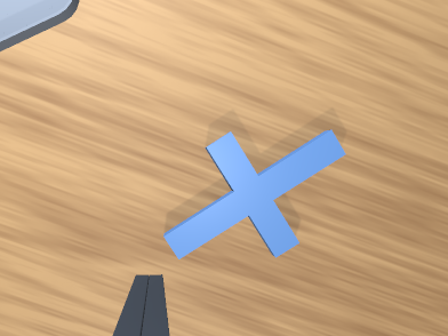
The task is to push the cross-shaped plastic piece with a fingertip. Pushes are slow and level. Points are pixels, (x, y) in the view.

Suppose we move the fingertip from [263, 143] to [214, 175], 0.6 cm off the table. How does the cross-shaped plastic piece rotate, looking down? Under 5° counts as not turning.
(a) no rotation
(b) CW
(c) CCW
c
